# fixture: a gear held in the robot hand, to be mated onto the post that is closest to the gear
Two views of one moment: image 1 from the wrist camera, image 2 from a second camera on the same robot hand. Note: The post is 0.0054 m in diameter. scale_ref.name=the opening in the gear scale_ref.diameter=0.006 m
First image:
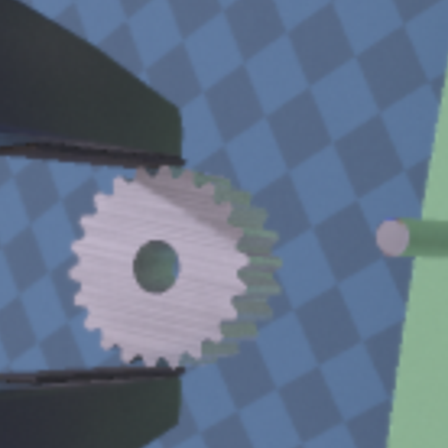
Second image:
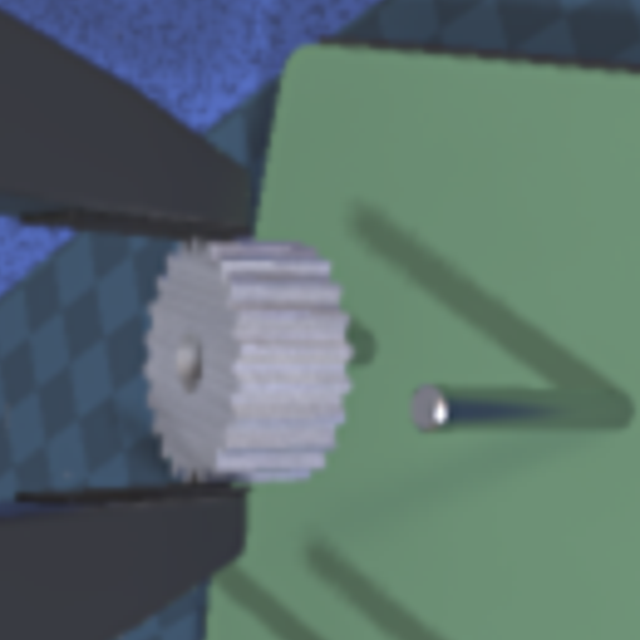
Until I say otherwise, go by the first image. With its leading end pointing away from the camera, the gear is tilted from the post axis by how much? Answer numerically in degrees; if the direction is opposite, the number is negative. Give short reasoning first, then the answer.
Leading end at (196, 269)
10 mm back along its center line: (161, 267)
If it were straight, that would be at (142, 269)
The difference has a component of 17.0 px towards the camera
At about 6.42 px/mm, that's 17.0 / 6.42 = 2.6 mm
Its tail end leans asin(2.6 / 10) = 15° that way, so its leading end points away from the camera
Answer: 15

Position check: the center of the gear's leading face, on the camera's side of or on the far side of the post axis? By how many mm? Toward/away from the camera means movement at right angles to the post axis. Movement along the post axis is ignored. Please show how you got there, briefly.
The first image: leading end at (196, 269), post at (390, 236)
The second image: leading end at (295, 361), post at (424, 408)
Let g be the gap along the axis, d the offset away from the first image's camera, and s the offset downward in the first image
s ≈ 4.6 mm
In the first image it looks 23.7 mm out along the axis: 0.52 g + 0.86 d - 0.02 s = 23.7
In the second image it looks 12.8 mm out along the axis: 0.68 g - 0.73 d - 0.02 s = 12.8
Solving: g = 29.5 mm, d = 9.8 mm
Answer: 9.8 mm to the far side

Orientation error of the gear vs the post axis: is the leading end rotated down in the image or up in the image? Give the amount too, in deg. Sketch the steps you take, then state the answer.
Leading end at (196, 269)
10 mm back along its center line: (161, 267)
If it were straight, that would be at (142, 269)
The difference has a component of 2.6 px up in the image
At about 8.84 px/mm, that's 2.6 / 8.84 = 0.3 mm
Its tail end leans asin(0.3 / 10) = 2° that way, so its leading end points down in the image
Answer: 2° down
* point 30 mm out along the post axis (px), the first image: (259, 231)
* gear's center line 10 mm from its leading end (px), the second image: (203, 361)
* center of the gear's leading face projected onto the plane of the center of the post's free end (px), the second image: (490, 369)
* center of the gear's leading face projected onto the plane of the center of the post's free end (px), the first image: (329, 269)
